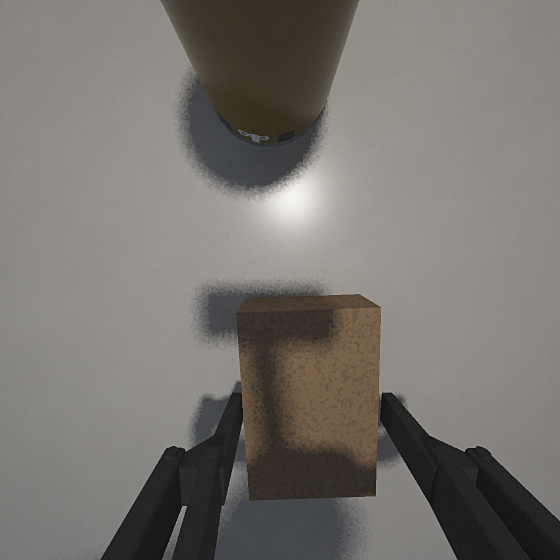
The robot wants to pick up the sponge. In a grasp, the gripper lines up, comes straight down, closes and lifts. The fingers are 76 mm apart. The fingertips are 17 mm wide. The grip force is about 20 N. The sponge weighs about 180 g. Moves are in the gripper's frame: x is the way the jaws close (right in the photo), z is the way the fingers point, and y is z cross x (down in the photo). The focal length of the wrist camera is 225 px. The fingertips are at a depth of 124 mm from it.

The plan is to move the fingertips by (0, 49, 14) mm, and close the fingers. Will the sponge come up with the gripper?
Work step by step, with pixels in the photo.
Open fingertips: (248, 459) and (366, 459)
Their height above the table: 9 mm
Way in: clear.
The fingers overlap it by 22 mm from their tips.
Width at the pads: 69 mm
Once gripped, the pads press on it head-on.
Weight: about 180 g
Center of mass: (307, 392), 52 mm horizontally from the middle of where it's gripped
The pads can hold that.
Answer: Yes
